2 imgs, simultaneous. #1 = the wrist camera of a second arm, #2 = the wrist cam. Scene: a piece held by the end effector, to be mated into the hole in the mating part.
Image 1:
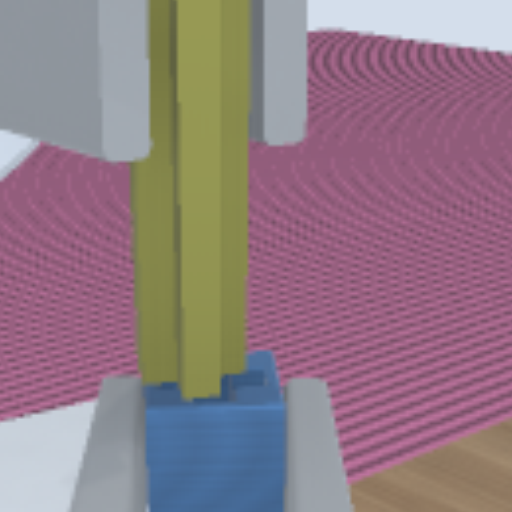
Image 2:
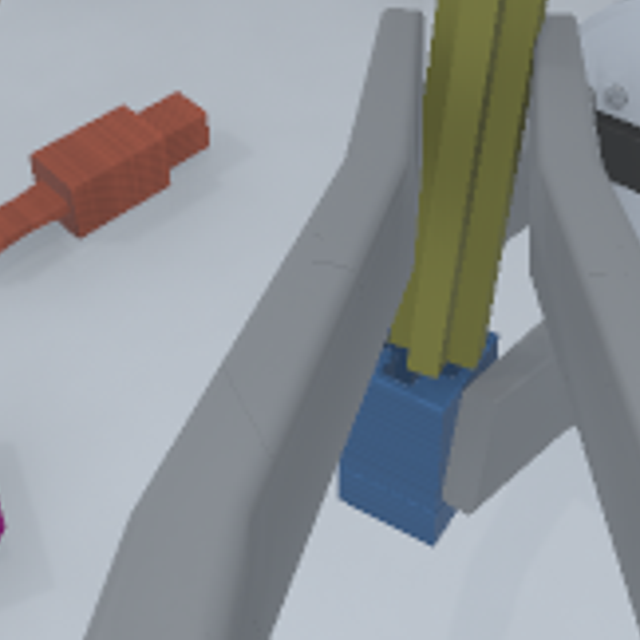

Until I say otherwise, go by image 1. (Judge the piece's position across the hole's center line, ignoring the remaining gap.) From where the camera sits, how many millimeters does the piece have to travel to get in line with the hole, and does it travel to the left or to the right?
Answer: 2 mm, to the right

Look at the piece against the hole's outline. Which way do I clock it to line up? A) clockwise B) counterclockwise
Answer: A

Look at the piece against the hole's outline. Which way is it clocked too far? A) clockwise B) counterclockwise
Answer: B

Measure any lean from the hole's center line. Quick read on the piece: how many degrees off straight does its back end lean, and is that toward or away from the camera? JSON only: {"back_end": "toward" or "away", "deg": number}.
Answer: {"back_end": "toward", "deg": 9}

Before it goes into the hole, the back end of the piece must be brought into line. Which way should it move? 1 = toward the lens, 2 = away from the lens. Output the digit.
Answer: 2

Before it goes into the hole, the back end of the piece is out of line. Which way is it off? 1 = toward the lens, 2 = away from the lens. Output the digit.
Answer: 1

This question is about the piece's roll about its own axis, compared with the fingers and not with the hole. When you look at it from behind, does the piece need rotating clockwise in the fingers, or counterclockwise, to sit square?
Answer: counterclockwise
